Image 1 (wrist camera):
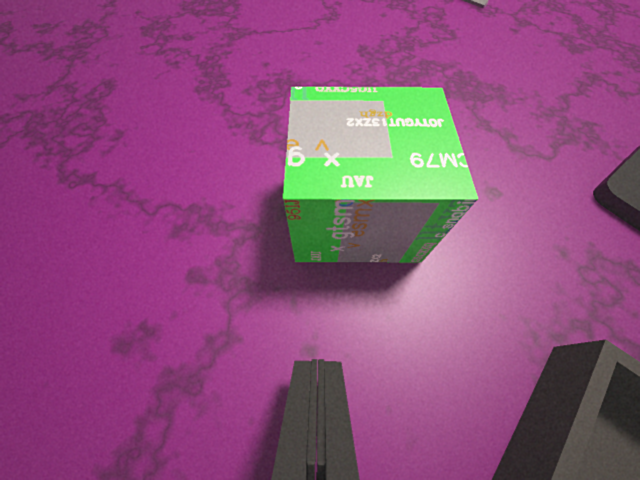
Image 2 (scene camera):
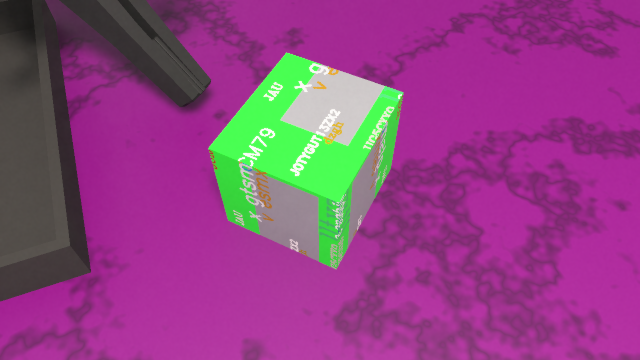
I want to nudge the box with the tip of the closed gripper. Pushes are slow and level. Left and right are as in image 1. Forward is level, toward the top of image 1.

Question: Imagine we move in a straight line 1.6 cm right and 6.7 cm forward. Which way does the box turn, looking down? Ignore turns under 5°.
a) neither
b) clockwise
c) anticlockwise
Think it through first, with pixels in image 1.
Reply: The push goes from (317, 375) to (350, 222).
In image 1, it goes mostly up.
The center of mass is at (362, 182). Projected to the push's height, it's at (358, 198).
The push's line passes through the center of mass.
Pushing up, through the center of mass, slides it with almost no turn.
Answer: a

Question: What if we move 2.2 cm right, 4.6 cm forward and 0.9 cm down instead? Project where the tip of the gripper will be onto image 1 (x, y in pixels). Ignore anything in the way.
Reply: (364, 269)
